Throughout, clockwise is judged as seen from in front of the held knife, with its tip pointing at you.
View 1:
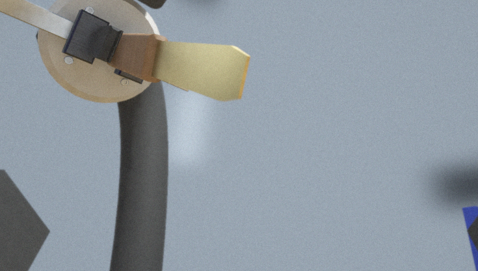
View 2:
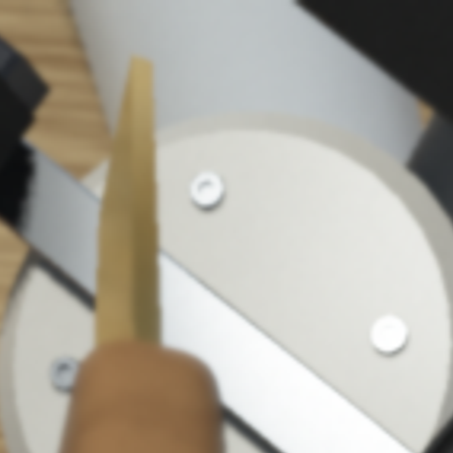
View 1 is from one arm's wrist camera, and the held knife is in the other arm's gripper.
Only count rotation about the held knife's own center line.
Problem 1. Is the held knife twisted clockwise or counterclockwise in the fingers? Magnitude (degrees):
Counterclockwise, 12 degrees
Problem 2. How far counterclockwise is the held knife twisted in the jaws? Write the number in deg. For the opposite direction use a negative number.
12
